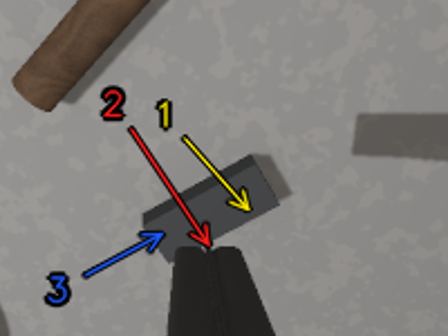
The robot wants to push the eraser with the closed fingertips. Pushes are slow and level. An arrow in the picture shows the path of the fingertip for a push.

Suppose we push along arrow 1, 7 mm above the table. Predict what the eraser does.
It slides, and turns clockwise by about 50° (seen from above).
